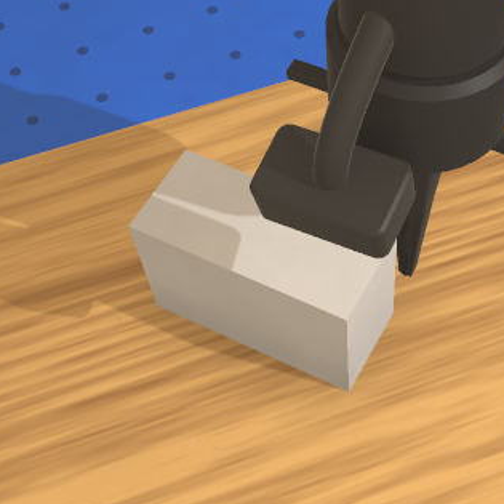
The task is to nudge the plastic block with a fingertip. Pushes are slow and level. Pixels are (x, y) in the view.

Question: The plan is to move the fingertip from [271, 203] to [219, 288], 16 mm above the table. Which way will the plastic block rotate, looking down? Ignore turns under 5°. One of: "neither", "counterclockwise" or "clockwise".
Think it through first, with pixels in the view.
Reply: In the view, it goes mostly down.
The center of mass is at [268, 272]. Projected to the push's height, it's at [272, 294].
The push's line passes left of the center of mass.
Pushing down, left of the center of mass, turns it counterclockwise.
Answer: counterclockwise
